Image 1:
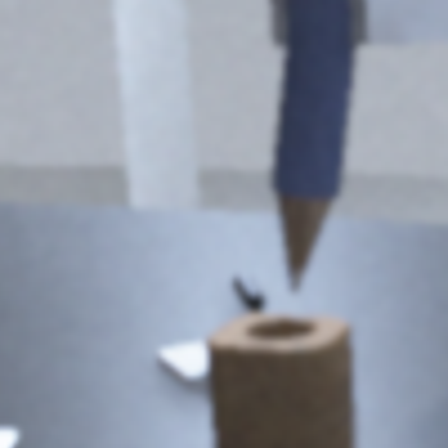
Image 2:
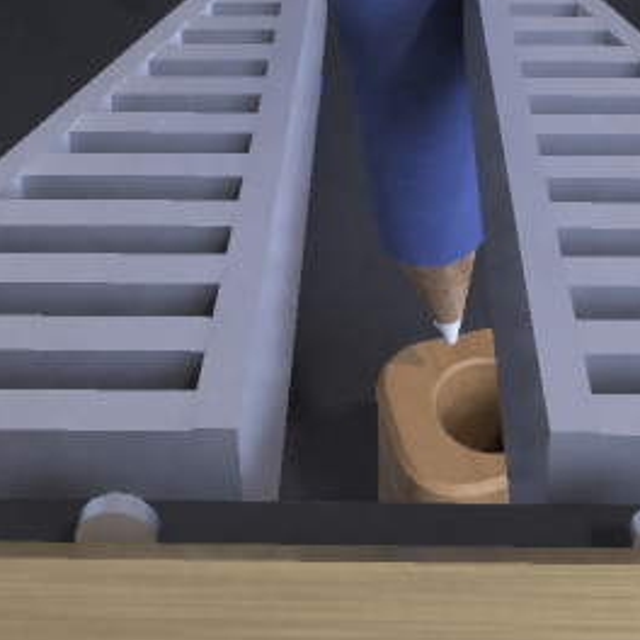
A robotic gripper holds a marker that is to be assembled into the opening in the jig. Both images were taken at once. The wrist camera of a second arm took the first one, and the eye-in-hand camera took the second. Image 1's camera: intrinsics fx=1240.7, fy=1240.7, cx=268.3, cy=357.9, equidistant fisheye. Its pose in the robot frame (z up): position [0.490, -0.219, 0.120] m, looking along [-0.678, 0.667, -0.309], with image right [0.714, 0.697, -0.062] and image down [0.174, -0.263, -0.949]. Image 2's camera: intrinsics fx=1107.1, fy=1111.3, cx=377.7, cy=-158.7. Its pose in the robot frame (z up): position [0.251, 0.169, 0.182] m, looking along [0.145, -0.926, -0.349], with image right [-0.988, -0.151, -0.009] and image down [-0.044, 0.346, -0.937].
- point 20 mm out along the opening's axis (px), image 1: x=276, y=260
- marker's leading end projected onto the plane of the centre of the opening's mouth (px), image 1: x=296, y=335
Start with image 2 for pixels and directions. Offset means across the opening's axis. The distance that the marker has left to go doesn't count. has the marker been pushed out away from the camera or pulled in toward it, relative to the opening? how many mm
pushed out away from the camera, 2 mm
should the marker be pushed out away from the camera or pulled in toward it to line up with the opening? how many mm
pulled in toward the camera, 2 mm
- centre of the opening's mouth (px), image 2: x=490, y=403
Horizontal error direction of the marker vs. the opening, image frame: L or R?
L
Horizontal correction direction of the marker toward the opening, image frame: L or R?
R
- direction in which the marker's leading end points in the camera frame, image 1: [-0.10, 0.95, 0.30]
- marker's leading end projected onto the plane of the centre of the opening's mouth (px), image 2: x=450, y=391
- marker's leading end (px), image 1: x=293, y=293
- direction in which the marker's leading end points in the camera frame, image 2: [0.14, 0.89, 0.44]
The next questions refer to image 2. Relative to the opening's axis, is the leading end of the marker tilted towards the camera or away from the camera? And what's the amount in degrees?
away, 6.5°
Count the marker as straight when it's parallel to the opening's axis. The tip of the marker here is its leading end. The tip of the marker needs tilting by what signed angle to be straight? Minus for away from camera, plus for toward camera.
+6.5°
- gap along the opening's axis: 12 mm
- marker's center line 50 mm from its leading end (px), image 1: x=314, y=111
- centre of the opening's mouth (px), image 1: x=281, y=329
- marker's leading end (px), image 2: x=451, y=339
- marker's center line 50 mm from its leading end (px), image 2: x=416, y=118
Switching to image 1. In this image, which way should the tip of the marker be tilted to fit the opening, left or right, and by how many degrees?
Right, 9.4 degrees
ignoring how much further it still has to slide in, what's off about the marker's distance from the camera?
it's too close
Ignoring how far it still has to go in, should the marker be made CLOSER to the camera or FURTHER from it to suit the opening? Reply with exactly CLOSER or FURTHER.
FURTHER
